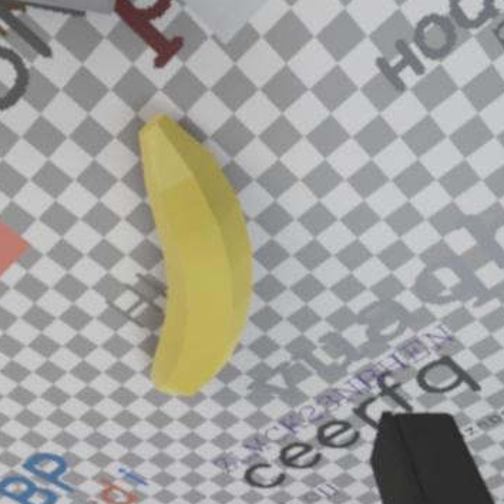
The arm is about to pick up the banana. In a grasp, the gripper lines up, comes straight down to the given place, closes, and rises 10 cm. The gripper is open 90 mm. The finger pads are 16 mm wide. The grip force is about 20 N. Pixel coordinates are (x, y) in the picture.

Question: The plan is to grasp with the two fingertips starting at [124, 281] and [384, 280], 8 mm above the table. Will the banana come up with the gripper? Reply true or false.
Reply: true
